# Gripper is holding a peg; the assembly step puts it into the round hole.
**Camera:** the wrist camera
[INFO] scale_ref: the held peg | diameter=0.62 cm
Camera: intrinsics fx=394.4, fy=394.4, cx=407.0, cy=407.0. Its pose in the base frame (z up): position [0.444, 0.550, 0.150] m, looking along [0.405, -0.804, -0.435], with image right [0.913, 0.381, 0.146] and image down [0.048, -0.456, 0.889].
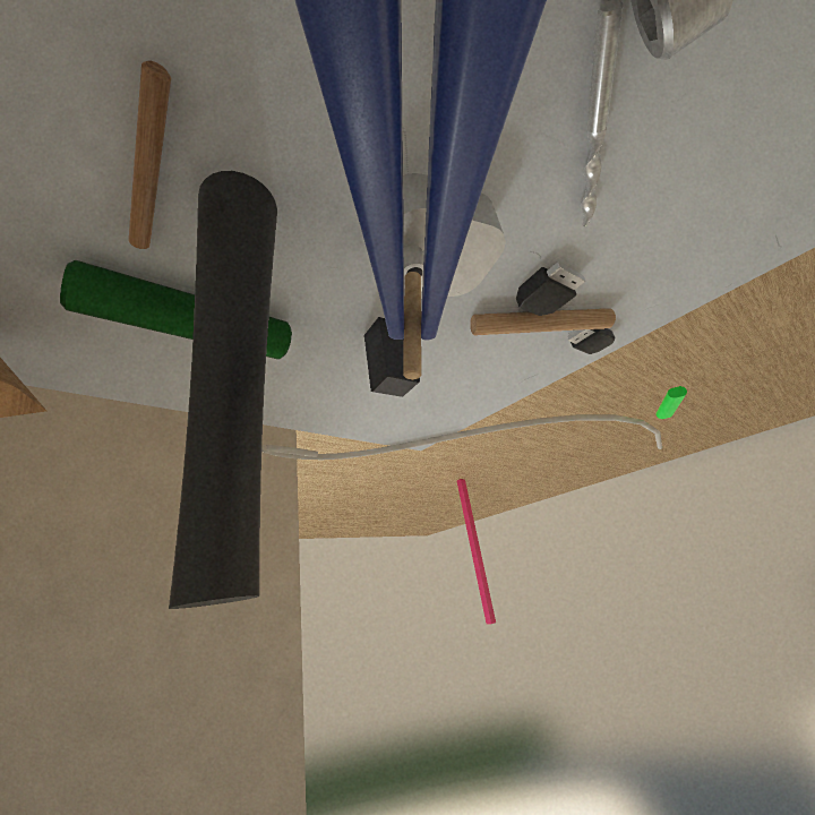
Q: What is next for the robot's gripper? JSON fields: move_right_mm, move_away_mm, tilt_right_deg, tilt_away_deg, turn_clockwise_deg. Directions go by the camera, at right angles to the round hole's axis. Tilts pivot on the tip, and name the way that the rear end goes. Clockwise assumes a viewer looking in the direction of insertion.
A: {"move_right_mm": 0.9, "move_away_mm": 2.5, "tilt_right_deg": 9, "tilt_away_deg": -2, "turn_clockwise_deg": 0}
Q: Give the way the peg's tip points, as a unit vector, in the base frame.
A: [0.12, 0.11, -0.99]
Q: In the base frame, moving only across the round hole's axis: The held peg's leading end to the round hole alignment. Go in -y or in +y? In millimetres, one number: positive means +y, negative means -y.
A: -1.7
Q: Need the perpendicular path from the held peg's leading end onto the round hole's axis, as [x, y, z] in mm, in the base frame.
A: [2.1, -1.7, 0.0]
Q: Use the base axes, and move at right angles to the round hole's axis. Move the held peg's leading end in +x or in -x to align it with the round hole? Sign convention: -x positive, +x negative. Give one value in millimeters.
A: -2.1
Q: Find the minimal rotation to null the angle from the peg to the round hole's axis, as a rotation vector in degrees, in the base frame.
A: [-6, 7, 0]
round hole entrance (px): (414, 273)
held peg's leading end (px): (412, 276)
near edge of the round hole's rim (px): (413, 267)
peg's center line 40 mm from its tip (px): (412, 369)
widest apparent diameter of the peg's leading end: 13 px
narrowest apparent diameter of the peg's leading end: 9 px
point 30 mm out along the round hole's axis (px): (427, 336)
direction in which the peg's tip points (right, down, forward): [0.01, -0.92, 0.39]
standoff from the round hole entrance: 3.6 mm
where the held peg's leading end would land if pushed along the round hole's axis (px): (411, 269)
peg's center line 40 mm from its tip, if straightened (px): (430, 365)
